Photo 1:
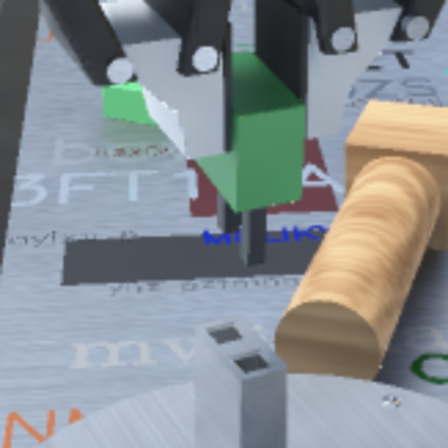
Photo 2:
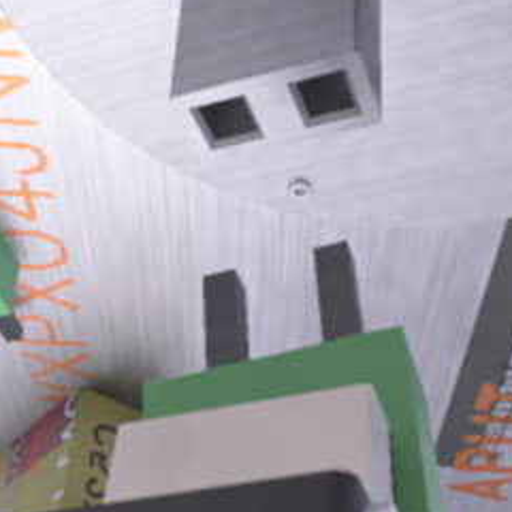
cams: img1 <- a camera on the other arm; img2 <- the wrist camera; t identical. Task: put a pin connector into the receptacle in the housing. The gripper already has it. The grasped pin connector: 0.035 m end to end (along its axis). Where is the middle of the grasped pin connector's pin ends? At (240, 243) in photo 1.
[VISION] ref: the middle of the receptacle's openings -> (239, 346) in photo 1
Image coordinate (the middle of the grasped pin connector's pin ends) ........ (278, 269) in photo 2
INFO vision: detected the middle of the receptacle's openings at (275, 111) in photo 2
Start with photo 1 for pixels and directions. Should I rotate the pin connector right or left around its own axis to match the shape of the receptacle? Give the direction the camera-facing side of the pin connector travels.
right
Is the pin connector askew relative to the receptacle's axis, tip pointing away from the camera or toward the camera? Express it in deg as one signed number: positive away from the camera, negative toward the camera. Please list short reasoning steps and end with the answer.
Tip at (240, 243)
30 mm back along its center line: (244, 105)
If it were straight, that would be at (239, 99)
The difference has a component of 5.8 px toward the camera
At about 1.97 px/mm, that's 5.8 / 1.97 = 2.9 mm
Its tail end leans asin(2.9 / 30) = 6° that way, so its tip points away from the camera
Answer: 6
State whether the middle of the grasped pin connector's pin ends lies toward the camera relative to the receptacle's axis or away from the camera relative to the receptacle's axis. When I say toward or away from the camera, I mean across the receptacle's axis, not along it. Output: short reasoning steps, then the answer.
Photo 1: tip at (240, 243), receptacle at (239, 346)
Photo 2: tip at (278, 269), receptacle at (275, 111)
Let g be the gap along the axis, d the offset away from photo 1's camera, and s the offset to the right in photo 1
s ≈ 0.5 mm
In photo 1 it looks 19.5 mm out along the axis: 0.86 g + 0.51 d = 19.5
In photo 2 it looks 1.2 mm across the axis (right is positive): -1.0 d + 0.05 s = 1.2
Solving: g = 23.4 mm, d = -1.2 mm
Answer: toward
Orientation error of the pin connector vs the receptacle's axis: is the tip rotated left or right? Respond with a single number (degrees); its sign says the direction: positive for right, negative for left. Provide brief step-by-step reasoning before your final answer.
Tip at (240, 243)
30 mm back along its center line: (244, 105)
If it were straight, that would be at (239, 99)
The difference has a component of 5.1 px right
At about 5.39 px/mm, that's 5.1 / 5.39 = 0.9 mm
Its tail end leans asin(0.9 / 30) = 2° that way, so its tip points left
Answer: -2
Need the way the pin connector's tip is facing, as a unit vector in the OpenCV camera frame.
[-0.04, 0.91, 0.42]
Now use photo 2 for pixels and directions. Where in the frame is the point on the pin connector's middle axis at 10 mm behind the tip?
(284, 346)
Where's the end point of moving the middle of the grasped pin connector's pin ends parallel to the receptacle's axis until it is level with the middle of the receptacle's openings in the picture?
(285, 109)
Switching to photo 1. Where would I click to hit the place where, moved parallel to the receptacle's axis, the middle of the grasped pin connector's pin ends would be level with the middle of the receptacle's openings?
(241, 349)
